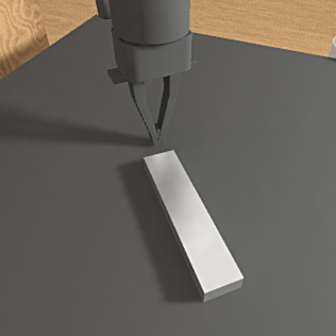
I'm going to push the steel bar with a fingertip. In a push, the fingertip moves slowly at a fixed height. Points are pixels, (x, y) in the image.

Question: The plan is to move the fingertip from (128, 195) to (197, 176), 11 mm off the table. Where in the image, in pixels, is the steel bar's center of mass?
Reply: (186, 214)

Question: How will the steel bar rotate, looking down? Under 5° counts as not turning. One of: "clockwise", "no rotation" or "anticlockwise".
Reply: clockwise
